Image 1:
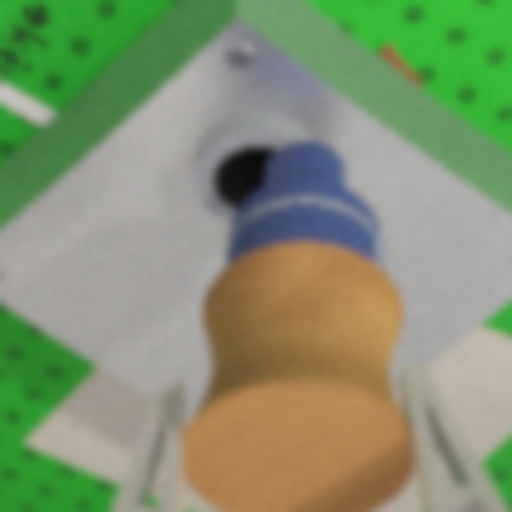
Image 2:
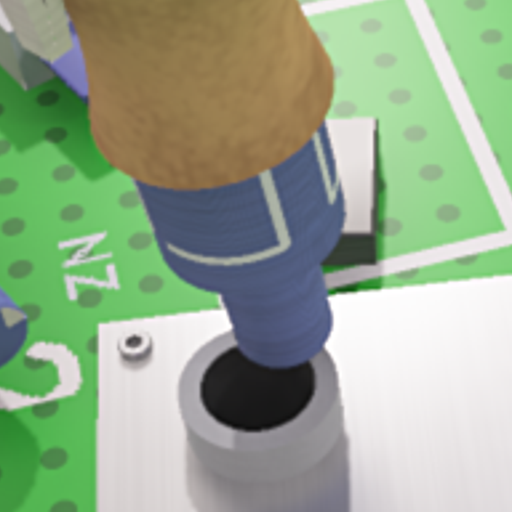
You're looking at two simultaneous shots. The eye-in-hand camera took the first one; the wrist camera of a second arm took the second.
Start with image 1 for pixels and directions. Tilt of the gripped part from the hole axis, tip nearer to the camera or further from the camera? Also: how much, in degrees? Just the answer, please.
Further, 2°
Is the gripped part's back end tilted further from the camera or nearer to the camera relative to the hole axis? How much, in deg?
Nearer, 2°
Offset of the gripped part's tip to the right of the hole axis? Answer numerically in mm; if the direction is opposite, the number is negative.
9.0
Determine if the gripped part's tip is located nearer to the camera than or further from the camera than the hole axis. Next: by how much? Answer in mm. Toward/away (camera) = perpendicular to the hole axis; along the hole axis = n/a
Nearer, 2.2 mm
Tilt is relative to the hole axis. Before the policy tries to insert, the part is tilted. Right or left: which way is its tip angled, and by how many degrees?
Right, 4 degrees
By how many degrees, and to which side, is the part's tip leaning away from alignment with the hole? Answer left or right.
4 degrees, right
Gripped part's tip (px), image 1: x=306, y=170
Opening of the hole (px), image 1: x=256, y=180
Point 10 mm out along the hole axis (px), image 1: x=258, y=210
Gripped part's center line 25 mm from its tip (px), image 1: x=304, y=246
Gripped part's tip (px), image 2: x=285, y=328
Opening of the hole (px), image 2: x=258, y=385
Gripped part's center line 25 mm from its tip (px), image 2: x=247, y=209
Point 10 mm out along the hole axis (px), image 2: x=248, y=338
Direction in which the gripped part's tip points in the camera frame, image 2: [0.14, 0.57, 0.81]
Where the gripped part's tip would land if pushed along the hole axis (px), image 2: x=286, y=336
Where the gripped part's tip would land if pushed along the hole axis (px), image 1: x=305, y=166
